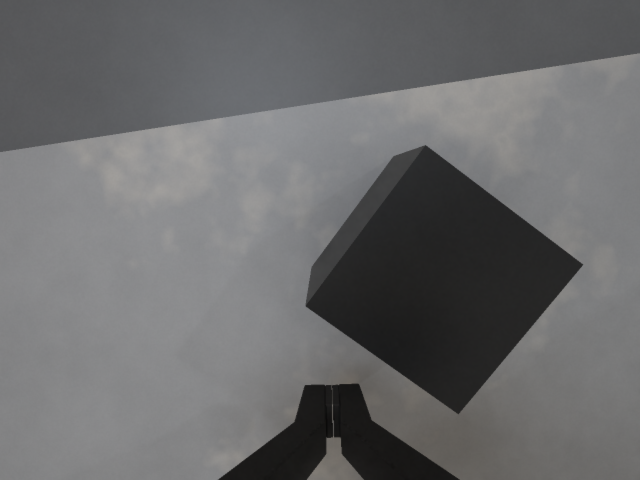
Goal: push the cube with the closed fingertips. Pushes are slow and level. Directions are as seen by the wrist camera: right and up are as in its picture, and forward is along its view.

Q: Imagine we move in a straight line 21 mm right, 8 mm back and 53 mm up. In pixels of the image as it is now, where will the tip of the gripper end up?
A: [394, 252]

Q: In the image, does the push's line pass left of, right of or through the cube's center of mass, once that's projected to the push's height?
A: Left of it

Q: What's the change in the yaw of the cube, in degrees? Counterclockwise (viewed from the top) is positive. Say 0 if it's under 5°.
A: -21
